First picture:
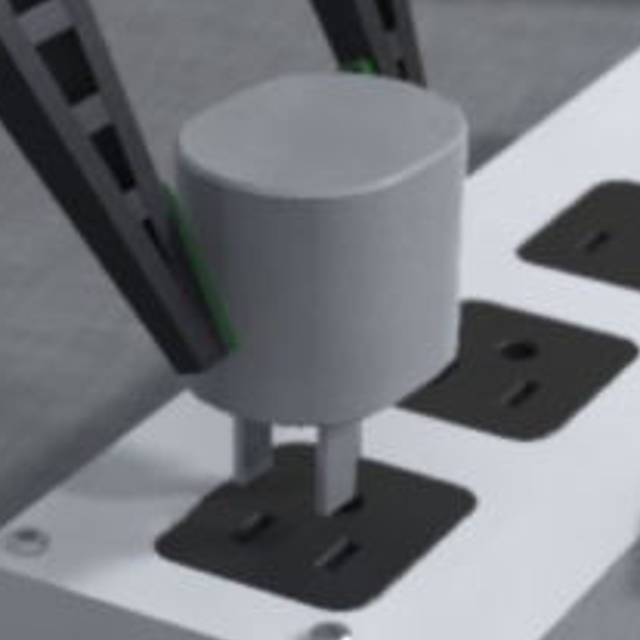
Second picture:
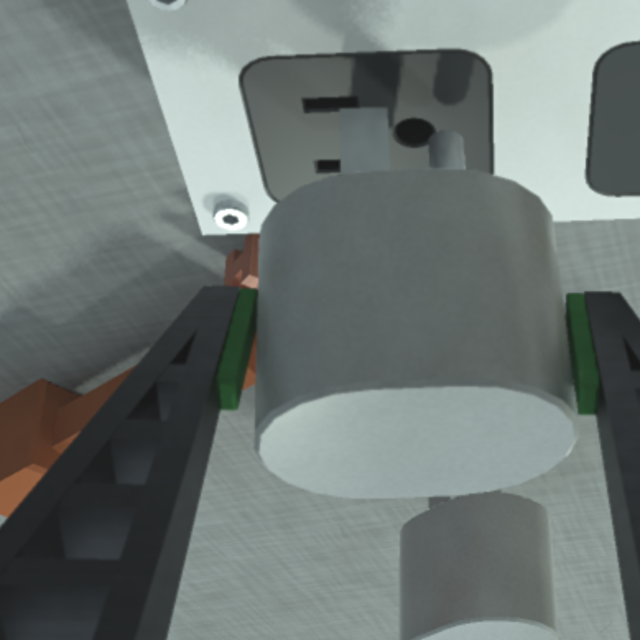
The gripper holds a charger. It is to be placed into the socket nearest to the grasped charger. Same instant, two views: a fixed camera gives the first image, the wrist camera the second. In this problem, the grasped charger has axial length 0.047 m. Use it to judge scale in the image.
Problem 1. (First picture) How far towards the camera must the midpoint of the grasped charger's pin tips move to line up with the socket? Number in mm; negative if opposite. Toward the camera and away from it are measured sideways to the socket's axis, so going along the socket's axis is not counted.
5

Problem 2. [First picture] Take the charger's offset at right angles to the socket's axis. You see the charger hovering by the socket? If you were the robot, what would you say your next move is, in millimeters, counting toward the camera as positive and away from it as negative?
+5 mm

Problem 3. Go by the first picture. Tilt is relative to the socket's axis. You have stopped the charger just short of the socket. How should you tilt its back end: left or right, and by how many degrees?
Left, 2°

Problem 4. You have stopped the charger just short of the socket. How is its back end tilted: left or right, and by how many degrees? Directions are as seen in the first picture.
Right, 2°

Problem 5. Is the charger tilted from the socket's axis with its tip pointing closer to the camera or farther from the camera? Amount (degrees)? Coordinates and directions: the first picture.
Closer, 1 deg

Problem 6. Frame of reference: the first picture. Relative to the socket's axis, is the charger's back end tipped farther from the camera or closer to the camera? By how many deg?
Farther, 1 deg

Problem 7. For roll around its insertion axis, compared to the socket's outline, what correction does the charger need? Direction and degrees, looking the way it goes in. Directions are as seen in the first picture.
Counterclockwise 3°

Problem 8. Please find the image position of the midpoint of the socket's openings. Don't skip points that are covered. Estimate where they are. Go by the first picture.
(318, 522)

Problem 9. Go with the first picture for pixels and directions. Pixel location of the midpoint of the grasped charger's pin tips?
(316, 475)

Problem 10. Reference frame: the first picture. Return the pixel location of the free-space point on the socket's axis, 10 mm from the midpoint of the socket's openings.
(315, 453)

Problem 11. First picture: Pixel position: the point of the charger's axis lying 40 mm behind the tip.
(321, 185)

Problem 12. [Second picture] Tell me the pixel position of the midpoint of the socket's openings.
(372, 134)

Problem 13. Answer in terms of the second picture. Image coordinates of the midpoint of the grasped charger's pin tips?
(402, 140)

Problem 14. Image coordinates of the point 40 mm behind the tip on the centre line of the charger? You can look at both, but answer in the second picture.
(415, 394)

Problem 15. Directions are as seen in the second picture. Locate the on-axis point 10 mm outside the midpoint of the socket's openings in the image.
(371, 189)

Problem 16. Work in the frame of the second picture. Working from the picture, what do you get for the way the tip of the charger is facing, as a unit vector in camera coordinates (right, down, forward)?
[-0.06, -0.85, 0.52]

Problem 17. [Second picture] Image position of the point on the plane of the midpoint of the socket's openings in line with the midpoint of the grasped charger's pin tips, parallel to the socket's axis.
(402, 119)

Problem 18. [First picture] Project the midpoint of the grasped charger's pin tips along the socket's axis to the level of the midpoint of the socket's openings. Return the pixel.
(317, 500)

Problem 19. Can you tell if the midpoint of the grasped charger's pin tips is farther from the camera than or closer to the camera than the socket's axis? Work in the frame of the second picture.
Closer

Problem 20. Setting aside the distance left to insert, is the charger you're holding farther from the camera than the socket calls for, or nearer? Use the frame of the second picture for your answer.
Nearer

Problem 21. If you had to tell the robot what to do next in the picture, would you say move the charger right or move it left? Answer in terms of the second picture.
I'd say move it left.

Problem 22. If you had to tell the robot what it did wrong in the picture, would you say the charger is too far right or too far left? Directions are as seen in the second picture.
I'd say it's too far right.
